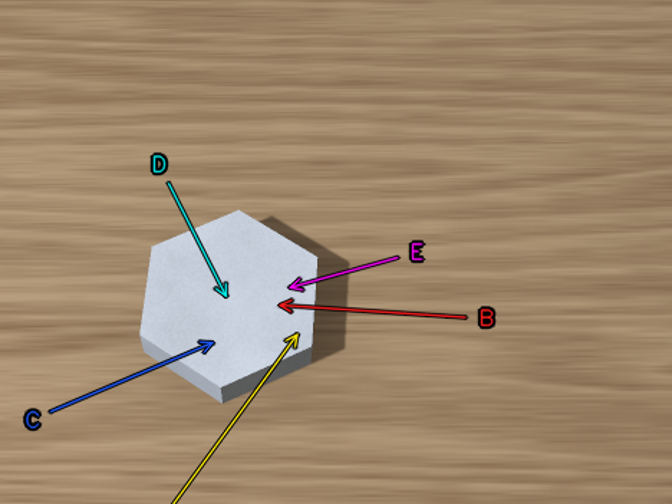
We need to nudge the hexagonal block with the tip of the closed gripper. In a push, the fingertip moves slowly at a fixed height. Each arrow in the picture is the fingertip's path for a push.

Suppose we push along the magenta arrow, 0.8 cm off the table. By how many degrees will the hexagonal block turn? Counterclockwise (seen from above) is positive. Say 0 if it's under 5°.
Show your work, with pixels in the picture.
The push goes from (397, 257) to (290, 287).
In the picture, it goes mostly left.
The center of mass is at (230, 304).
The push's line passes through the center of mass.
Pushing left, through the center of mass, slides it with almost no turn.
Answer: 0
